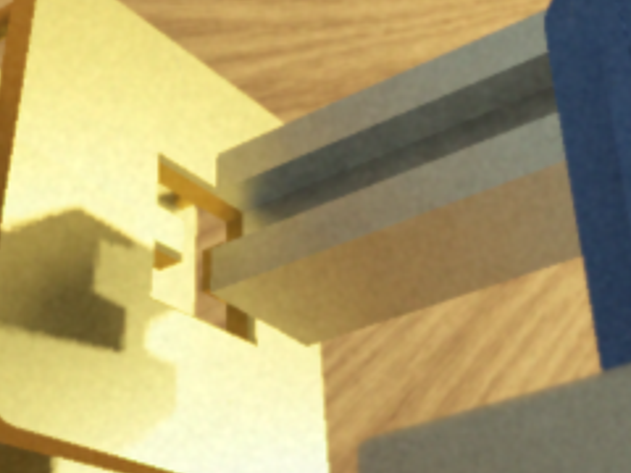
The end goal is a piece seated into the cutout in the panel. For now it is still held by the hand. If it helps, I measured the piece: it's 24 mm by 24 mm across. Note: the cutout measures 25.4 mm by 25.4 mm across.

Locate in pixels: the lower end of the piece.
(261, 250)

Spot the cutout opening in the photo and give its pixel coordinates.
(208, 249)

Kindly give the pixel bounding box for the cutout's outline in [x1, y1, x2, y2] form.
[156, 161, 253, 338]

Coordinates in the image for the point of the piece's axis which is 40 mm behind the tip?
(486, 164)

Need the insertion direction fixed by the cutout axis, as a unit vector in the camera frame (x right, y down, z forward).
[-0.84, 0.38, 0.38]

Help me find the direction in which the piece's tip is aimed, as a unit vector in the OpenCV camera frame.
[-0.84, 0.38, 0.38]

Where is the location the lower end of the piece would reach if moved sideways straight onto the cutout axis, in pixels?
(286, 219)

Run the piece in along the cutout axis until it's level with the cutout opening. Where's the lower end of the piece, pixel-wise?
(179, 282)

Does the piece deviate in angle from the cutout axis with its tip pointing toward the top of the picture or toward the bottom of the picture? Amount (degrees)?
0°

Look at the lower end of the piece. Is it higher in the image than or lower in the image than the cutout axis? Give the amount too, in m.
lower, 0.0033 m

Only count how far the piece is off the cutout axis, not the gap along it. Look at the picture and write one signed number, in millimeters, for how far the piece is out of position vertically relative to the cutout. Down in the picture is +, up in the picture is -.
+3.3 mm

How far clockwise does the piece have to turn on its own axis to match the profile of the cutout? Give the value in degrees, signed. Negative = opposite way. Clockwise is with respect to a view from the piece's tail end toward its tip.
-3

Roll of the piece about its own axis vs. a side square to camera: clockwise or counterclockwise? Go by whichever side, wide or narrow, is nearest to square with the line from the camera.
clockwise

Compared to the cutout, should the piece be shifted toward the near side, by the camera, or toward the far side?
Toward the far side, 10.7 mm.

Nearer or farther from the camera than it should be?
nearer

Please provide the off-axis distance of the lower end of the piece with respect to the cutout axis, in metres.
0.0112 m
